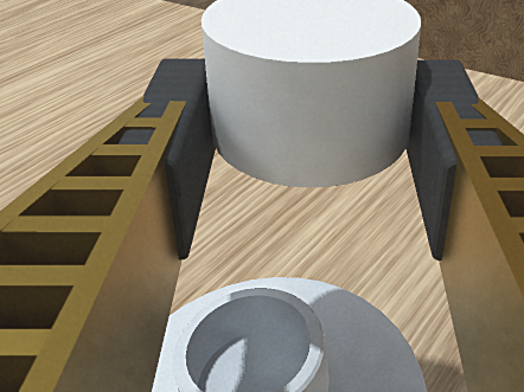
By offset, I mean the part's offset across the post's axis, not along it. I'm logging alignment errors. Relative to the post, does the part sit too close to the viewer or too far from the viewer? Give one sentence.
It sits too far from the viewer.

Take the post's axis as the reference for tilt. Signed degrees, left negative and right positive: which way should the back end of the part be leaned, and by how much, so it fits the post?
-5.5°

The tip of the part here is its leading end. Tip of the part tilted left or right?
Left

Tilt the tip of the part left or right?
Right

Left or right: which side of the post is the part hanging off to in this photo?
right

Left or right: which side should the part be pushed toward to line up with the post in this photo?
left
